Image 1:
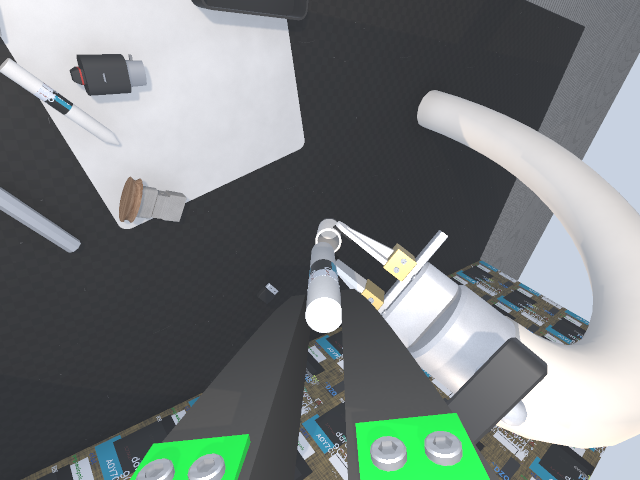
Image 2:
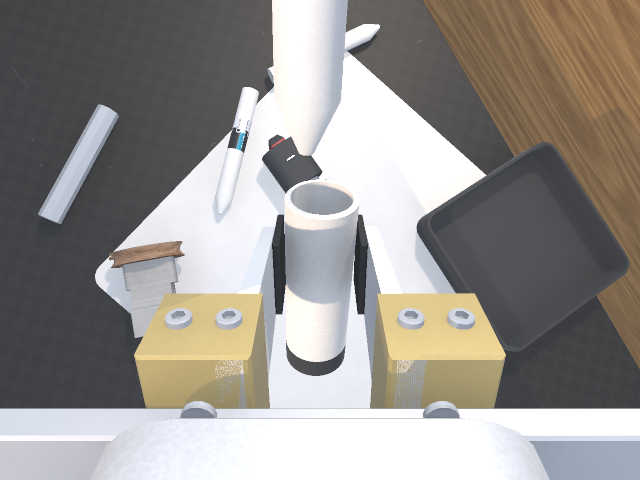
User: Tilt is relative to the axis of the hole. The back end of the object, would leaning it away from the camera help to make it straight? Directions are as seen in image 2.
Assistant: Yes
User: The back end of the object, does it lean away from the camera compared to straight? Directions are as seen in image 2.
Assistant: No
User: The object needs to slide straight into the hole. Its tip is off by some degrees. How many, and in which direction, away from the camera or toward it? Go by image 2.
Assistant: 2.3 degrees, away from the camera.
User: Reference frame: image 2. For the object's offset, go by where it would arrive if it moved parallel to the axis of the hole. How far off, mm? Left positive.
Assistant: 4.2 mm
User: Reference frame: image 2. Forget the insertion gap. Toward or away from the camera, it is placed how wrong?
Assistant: Too far away from the camera
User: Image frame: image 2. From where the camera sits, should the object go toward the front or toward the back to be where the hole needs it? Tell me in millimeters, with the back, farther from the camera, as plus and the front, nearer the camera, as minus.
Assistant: -1.5 mm
